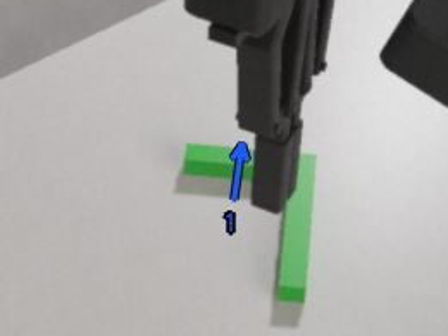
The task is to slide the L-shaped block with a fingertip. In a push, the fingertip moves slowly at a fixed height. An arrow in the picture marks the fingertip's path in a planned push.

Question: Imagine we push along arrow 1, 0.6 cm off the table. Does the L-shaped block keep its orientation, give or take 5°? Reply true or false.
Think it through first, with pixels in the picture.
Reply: The push goes from (234, 198) to (241, 144).
In the picture, it goes mostly up.
The center of mass is at (274, 200).
The push's line passes left of the center of mass.
Pushing up, left of the center of mass, turns it clockwise.
Answer: false
